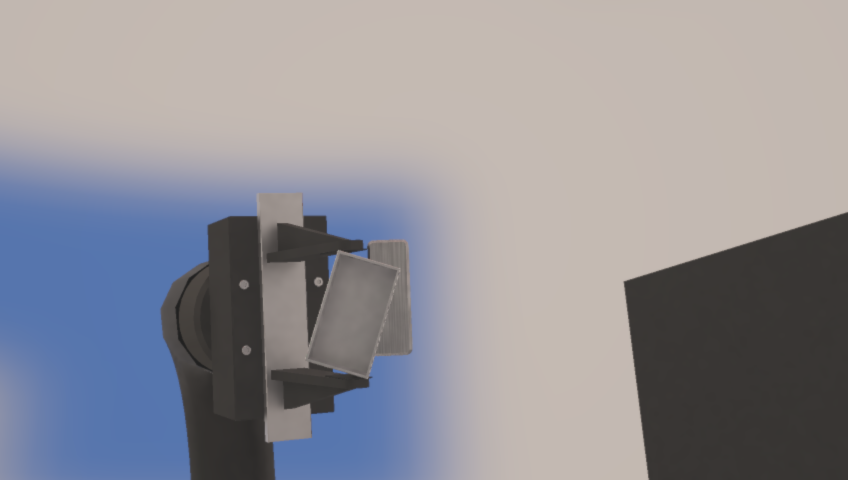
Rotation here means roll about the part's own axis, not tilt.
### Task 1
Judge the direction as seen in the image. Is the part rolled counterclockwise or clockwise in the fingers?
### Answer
Clockwise

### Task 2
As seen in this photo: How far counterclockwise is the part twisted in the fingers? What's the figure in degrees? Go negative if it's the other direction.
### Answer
-19

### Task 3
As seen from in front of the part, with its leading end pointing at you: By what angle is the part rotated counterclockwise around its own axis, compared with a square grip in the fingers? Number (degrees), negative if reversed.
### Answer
-19

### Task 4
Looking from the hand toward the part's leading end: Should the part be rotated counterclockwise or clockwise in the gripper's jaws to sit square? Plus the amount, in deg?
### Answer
Clockwise, 19°
